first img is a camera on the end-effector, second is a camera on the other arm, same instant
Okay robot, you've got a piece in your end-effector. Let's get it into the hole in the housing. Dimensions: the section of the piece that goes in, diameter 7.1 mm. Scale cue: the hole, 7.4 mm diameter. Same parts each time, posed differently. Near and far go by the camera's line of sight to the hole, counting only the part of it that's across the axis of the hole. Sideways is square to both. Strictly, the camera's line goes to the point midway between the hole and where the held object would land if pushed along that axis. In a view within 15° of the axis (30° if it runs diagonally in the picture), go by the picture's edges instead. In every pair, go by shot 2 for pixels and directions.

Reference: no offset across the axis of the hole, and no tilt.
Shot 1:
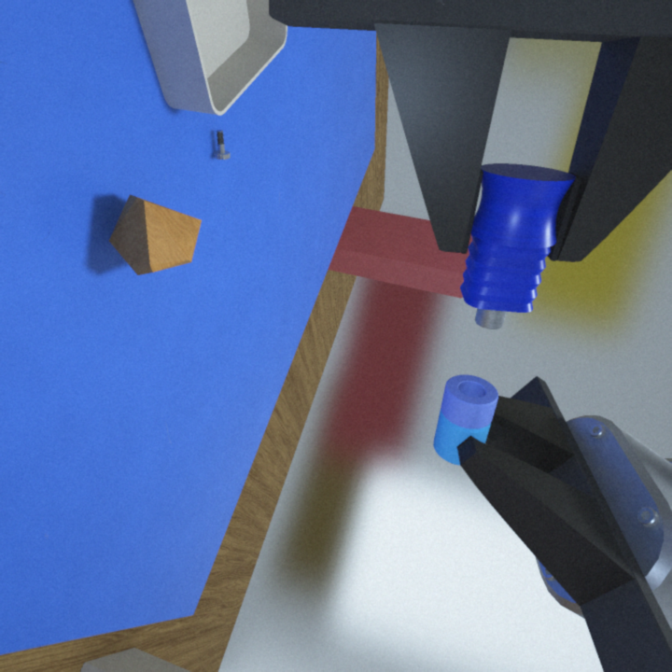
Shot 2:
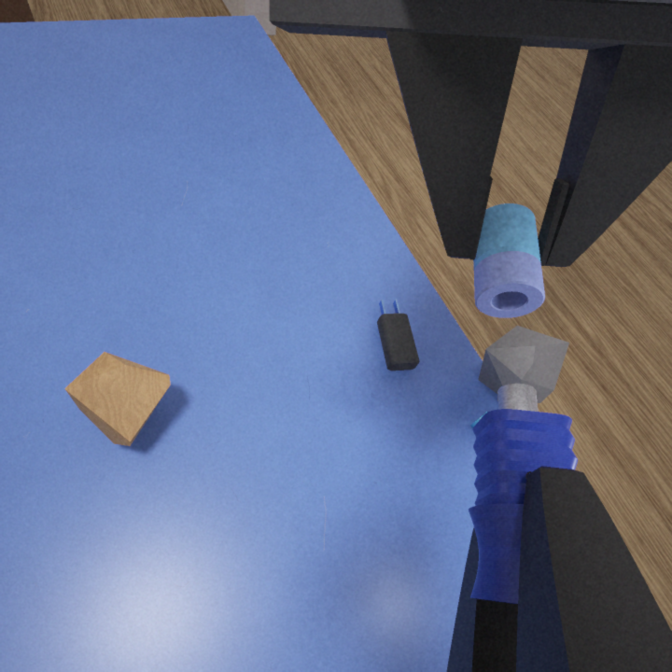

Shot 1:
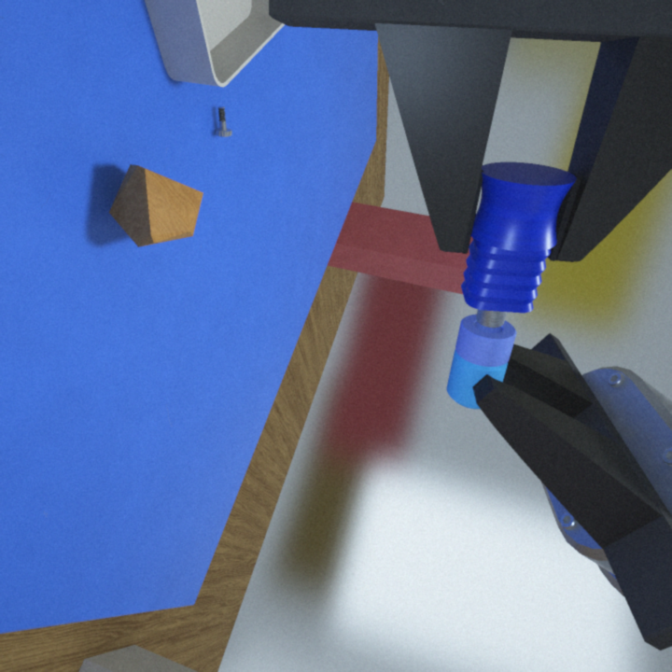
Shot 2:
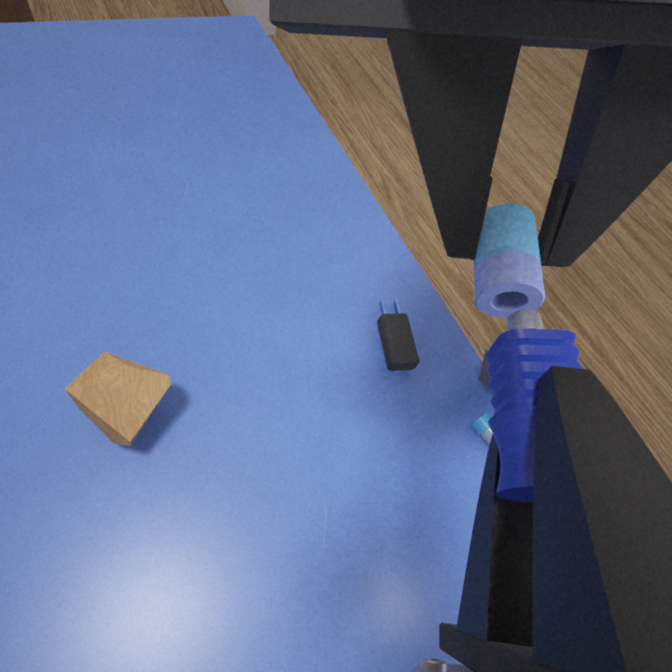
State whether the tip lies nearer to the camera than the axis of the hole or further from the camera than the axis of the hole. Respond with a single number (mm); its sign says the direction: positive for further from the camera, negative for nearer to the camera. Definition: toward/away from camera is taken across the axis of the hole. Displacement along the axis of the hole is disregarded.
+2

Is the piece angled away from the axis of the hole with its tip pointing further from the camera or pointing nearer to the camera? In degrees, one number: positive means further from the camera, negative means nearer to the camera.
-2

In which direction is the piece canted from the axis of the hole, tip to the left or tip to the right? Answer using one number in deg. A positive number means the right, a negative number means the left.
-3

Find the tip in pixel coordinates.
(523, 317)

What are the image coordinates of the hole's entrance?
(509, 301)

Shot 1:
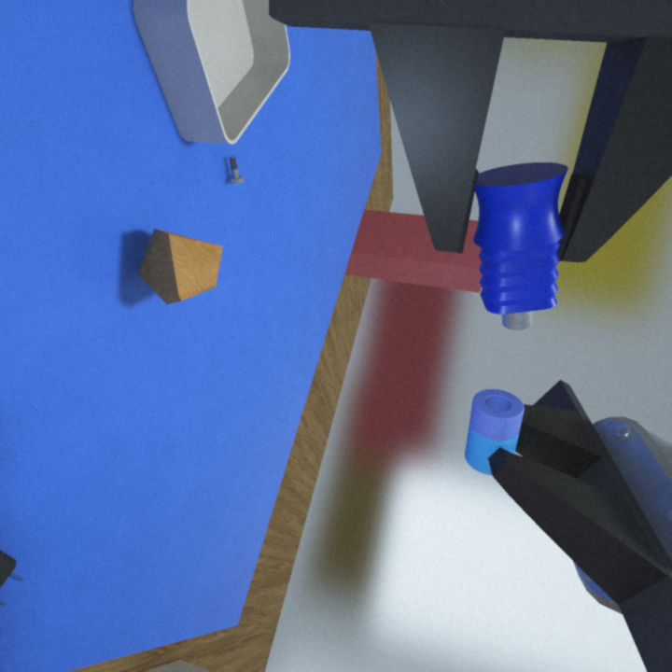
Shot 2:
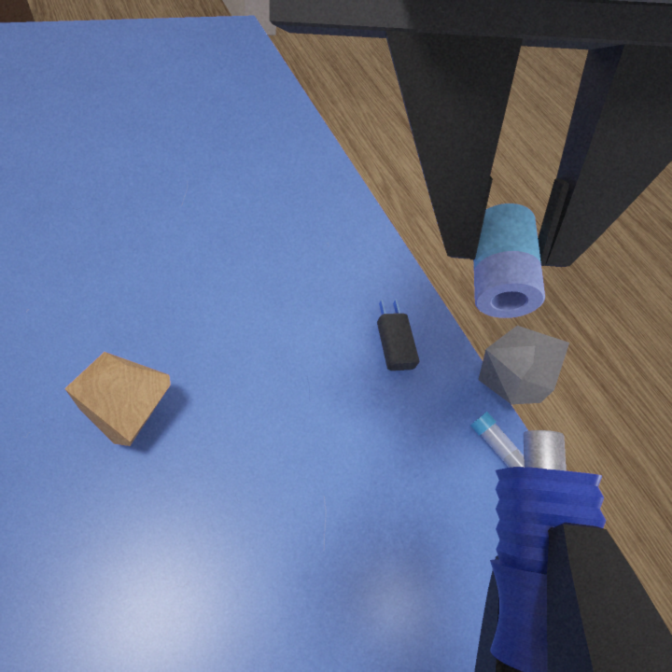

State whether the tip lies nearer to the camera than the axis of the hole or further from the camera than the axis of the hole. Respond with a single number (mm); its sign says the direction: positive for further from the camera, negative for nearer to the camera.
+2

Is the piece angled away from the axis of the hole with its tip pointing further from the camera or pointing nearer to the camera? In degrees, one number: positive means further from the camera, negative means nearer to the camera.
-8

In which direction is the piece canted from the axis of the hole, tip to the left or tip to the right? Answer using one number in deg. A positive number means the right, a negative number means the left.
+3

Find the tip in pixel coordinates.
(543, 433)

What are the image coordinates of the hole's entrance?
(509, 301)
